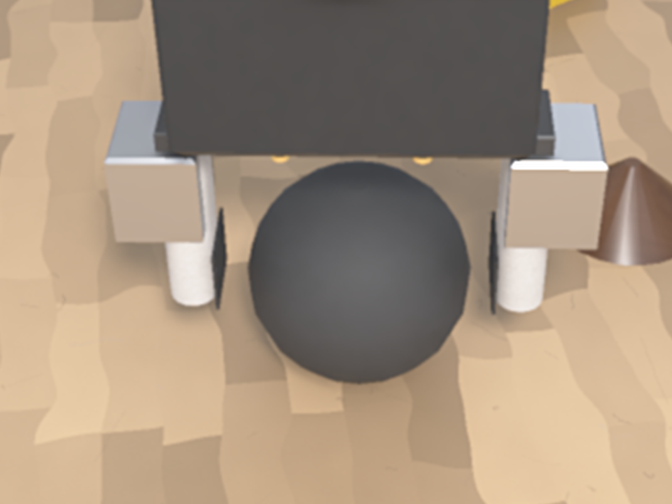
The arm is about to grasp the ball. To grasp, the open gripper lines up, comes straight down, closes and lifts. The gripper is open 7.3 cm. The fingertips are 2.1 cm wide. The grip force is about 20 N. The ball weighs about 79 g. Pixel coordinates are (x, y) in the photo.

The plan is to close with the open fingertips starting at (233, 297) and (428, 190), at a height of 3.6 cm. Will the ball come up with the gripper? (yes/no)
yes
